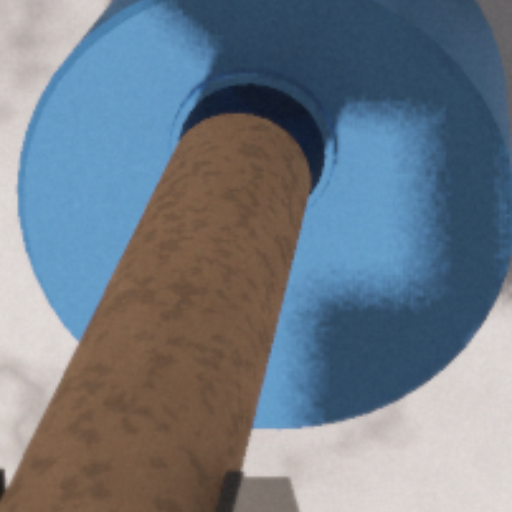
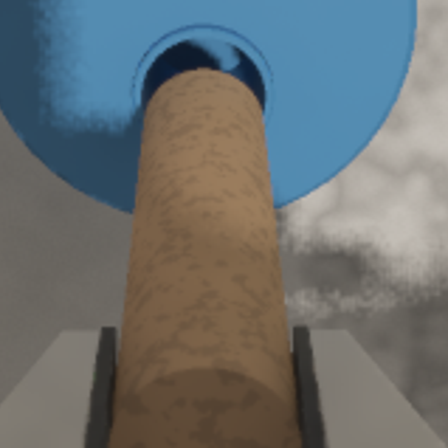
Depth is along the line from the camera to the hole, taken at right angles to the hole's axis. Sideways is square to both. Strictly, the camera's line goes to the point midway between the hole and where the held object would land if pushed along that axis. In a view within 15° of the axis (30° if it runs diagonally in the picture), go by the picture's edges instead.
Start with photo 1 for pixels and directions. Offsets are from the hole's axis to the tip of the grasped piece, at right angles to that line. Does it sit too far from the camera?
No.

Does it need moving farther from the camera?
Yes.

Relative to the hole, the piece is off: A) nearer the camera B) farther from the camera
A
